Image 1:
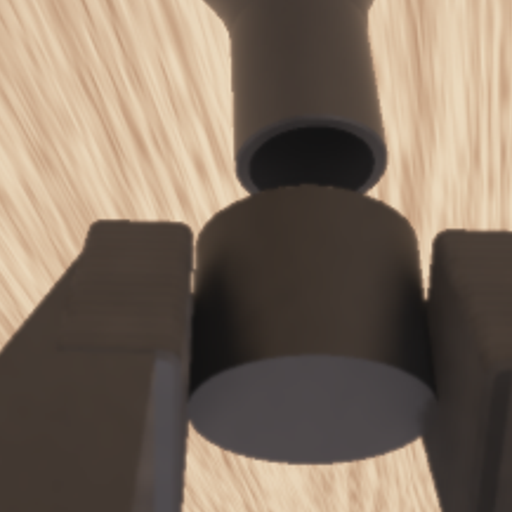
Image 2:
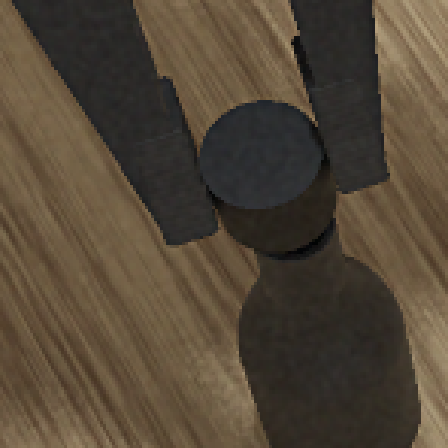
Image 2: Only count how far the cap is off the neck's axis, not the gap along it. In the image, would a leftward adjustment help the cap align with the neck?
No
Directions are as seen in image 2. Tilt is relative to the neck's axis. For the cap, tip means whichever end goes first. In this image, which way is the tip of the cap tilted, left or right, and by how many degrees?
Right, 2 degrees
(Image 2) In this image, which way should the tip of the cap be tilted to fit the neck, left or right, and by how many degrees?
Left, 2 degrees
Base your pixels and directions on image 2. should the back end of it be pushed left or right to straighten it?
right
